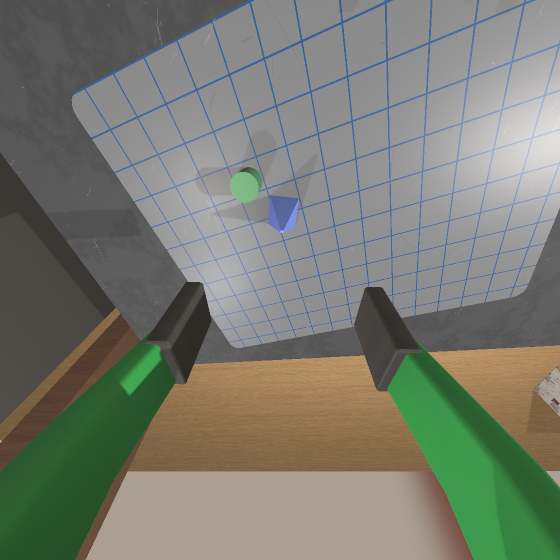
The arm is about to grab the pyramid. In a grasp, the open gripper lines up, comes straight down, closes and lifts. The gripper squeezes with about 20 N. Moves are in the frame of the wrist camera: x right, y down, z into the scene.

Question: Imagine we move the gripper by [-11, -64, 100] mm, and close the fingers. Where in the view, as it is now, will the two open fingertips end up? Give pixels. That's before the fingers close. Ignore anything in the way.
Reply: [230, 226] and [308, 227]

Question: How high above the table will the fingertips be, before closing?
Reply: 32 mm

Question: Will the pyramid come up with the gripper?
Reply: Yes.

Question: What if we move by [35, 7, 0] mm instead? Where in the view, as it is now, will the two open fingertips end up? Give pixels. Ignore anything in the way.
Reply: [276, 316] and [428, 321]

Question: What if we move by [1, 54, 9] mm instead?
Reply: [215, 399] and [355, 404]

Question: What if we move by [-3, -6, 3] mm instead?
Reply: [204, 290] and [351, 294]

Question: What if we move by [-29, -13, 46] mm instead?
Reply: [189, 277] and [294, 280]
